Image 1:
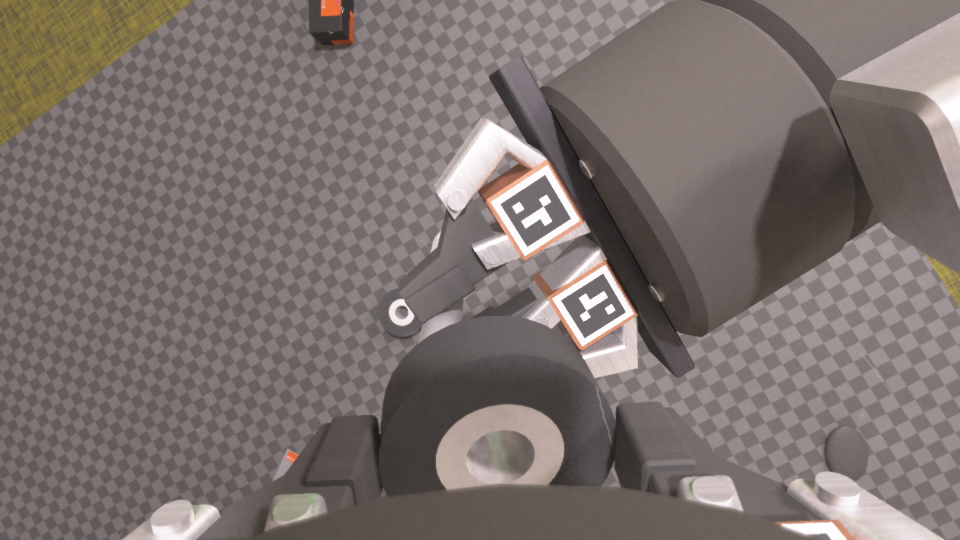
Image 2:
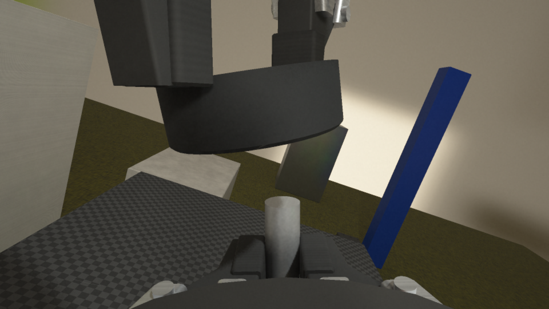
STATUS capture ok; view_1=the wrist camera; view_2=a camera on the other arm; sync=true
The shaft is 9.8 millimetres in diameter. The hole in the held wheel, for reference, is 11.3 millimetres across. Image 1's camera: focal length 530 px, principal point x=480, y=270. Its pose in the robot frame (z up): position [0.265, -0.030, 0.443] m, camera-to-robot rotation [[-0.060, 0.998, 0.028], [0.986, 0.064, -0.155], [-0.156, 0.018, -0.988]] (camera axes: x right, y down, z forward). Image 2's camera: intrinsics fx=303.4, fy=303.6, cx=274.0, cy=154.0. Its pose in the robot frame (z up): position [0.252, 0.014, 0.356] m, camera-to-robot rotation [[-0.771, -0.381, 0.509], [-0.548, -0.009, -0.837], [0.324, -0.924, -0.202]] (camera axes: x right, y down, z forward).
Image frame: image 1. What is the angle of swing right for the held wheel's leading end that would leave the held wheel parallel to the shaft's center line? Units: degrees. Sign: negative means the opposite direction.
7.2
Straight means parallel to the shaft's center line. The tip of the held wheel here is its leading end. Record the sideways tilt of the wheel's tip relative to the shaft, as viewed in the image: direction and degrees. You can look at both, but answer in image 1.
Left, 7.2°
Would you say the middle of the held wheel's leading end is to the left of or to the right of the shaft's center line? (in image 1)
right
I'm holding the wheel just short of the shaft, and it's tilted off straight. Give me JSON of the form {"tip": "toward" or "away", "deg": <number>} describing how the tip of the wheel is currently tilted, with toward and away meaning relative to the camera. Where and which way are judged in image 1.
{"tip": "toward", "deg": 4.2}
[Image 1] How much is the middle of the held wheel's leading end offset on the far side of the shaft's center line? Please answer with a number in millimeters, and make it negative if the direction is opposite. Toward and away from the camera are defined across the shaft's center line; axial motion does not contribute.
-1.1
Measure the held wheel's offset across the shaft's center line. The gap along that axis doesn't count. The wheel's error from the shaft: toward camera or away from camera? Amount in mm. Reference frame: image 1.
Toward camera, 1.1 mm.
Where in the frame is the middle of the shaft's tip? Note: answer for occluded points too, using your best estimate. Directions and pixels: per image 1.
x=436, y=357
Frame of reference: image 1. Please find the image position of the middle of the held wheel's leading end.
x=489, y=407
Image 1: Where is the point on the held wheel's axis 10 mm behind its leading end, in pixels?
x=497, y=444
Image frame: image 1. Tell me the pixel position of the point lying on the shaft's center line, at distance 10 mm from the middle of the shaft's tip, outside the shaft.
x=433, y=379
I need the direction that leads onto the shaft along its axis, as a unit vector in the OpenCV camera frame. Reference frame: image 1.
[0.00, -0.31, 0.95]
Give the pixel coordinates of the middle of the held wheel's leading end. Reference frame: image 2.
x=257, y=132
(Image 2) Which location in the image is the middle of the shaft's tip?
x=282, y=201
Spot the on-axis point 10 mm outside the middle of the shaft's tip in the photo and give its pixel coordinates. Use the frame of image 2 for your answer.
x=282, y=166
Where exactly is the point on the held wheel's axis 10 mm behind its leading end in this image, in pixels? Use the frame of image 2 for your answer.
x=250, y=88
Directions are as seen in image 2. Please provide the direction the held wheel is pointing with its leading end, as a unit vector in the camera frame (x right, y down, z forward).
[0.14, 0.96, 0.24]
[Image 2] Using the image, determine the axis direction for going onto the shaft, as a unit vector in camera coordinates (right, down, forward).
[0.01, 0.98, 0.18]
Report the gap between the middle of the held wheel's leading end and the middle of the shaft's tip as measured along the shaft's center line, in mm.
20.5 mm
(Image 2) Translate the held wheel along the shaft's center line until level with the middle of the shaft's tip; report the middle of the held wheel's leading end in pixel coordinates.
x=258, y=215
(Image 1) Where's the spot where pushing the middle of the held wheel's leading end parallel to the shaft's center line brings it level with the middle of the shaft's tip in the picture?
x=488, y=355
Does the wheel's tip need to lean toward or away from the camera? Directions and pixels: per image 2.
It needs to lean toward the camera.
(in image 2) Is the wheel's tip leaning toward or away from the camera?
It's leaning away from the camera.
